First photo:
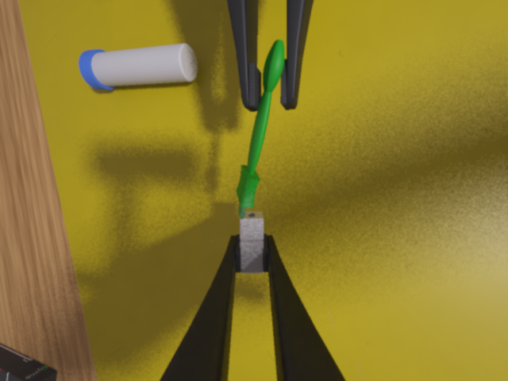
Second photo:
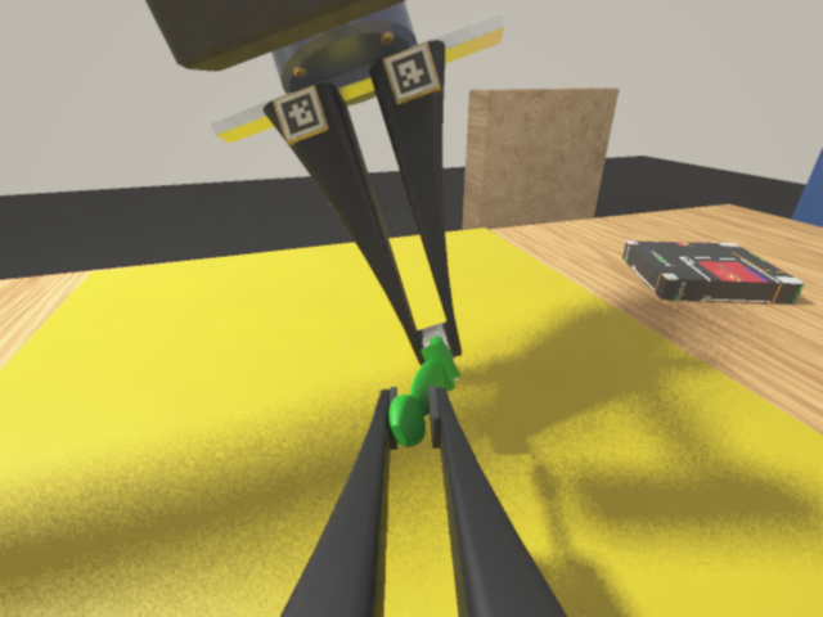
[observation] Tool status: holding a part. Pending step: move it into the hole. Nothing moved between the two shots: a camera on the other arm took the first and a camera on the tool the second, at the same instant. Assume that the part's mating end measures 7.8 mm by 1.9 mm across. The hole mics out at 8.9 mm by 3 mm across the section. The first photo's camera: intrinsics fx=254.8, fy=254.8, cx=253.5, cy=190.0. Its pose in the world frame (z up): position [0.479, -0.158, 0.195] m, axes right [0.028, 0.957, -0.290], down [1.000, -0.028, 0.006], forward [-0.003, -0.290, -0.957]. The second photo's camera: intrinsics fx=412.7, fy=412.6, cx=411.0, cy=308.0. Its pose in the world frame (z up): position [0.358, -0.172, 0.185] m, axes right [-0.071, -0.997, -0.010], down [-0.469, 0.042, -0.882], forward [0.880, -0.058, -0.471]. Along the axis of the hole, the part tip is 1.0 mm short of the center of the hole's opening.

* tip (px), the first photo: x=240, y=215
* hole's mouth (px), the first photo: x=251, y=214
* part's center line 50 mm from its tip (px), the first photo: x=268, y=89
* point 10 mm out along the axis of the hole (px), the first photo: x=251, y=192
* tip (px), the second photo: x=448, y=351
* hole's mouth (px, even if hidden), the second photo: x=441, y=367
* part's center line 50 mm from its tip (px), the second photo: x=415, y=408
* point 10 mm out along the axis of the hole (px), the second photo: x=443, y=381
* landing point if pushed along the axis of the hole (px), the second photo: x=448, y=350
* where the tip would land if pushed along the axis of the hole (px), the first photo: x=240, y=218
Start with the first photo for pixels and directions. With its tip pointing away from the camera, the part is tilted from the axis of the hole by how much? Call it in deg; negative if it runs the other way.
+15
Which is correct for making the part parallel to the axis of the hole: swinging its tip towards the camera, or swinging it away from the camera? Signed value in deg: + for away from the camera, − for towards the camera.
-15
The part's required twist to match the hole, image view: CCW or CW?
CW
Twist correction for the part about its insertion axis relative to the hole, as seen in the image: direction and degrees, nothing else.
clockwise 12°
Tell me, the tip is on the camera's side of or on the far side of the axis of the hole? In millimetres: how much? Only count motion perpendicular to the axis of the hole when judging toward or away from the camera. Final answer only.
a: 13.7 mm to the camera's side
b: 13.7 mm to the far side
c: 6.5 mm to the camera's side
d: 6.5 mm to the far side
c
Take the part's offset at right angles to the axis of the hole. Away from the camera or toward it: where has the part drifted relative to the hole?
Toward it
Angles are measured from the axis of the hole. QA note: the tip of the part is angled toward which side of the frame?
Left
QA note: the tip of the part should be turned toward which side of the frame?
Right
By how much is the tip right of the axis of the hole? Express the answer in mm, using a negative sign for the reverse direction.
-4.8
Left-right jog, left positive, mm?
-4.8 mm
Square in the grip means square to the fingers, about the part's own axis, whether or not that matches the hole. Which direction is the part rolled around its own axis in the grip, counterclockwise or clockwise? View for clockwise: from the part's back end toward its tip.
counterclockwise
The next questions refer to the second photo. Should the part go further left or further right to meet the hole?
left
